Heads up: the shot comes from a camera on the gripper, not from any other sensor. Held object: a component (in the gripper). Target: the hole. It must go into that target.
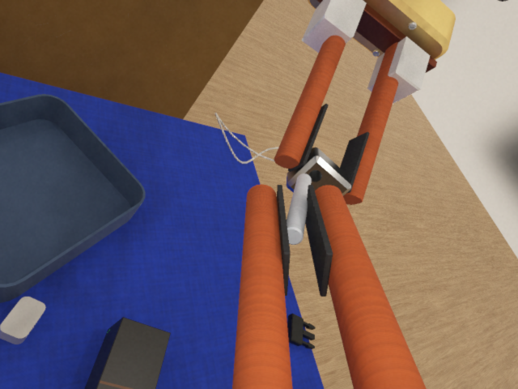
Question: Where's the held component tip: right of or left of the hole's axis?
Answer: Left

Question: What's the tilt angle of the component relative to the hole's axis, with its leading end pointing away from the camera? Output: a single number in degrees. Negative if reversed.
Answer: 4

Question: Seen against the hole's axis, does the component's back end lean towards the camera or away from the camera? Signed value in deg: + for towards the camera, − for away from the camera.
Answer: 4

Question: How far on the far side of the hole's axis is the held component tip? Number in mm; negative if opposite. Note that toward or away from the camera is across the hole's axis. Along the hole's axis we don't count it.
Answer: -7.5

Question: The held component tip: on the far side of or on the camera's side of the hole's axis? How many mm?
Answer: 7.5 mm to the camera's side

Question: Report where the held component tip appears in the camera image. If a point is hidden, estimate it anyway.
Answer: [304, 179]

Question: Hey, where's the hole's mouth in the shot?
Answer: [315, 176]

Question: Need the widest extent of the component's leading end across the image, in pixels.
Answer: 12

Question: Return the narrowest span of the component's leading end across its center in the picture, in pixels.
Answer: 11

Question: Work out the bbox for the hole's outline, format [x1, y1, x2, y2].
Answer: [308, 170, 321, 182]

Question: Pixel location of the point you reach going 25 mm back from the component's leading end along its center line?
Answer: [299, 202]

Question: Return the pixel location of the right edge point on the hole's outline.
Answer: [321, 175]

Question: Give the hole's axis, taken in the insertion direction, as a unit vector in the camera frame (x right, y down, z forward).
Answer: [0.12, -0.44, 0.89]

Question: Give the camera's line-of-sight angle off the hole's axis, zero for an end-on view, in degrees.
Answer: 24

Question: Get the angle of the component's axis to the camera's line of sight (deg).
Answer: 21

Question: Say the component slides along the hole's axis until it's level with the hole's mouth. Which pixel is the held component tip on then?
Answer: [303, 164]

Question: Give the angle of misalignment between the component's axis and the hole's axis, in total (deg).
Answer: 6
